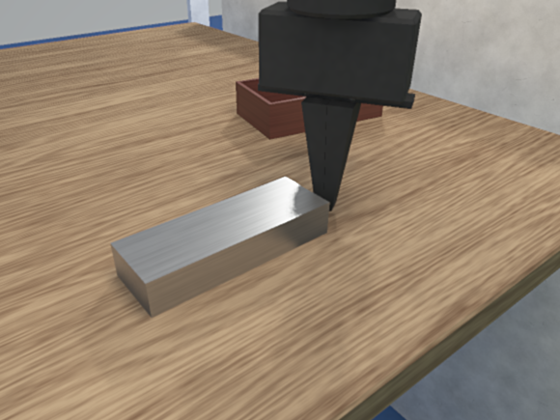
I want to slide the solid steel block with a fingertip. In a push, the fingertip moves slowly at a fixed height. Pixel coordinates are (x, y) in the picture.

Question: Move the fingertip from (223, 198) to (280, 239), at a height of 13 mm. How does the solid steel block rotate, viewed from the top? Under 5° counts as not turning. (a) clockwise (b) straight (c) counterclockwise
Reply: a
